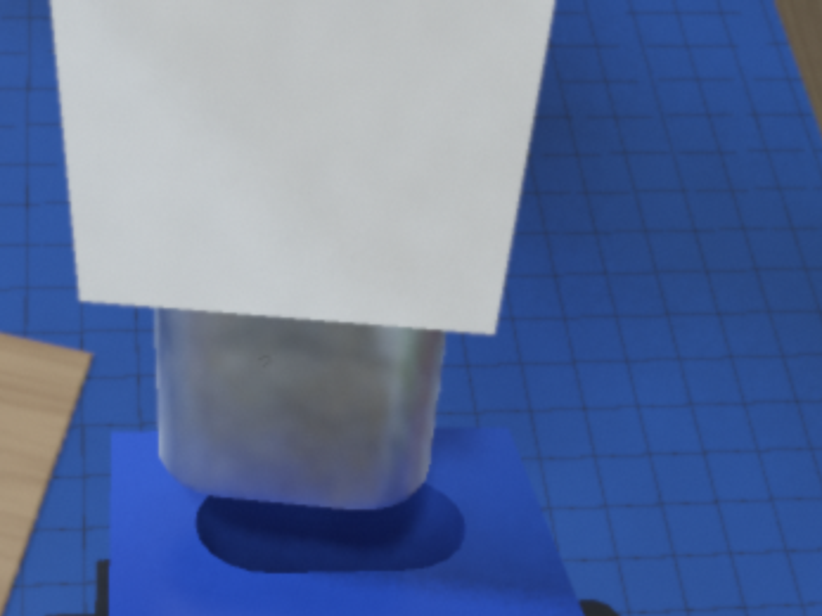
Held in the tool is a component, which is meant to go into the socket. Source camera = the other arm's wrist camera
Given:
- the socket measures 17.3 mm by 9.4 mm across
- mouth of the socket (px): (331, 522)
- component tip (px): (292, 467)
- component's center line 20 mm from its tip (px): (308, 130)
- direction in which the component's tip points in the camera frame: [-0.03, 0.80, 0.59]
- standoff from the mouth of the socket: 4.4 mm
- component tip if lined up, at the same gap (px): (337, 466)
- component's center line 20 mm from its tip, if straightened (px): (317, 146)
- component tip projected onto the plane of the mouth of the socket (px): (288, 523)
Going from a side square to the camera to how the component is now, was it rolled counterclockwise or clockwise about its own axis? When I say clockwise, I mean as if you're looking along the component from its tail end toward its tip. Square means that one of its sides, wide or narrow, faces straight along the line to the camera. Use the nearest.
clockwise
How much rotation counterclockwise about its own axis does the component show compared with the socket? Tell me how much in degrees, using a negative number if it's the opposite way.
-13
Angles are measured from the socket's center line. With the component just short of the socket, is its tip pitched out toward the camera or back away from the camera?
Out toward the camera
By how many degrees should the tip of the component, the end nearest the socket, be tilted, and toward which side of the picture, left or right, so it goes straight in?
2° to the left
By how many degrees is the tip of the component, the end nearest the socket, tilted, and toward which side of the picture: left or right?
2° to the right
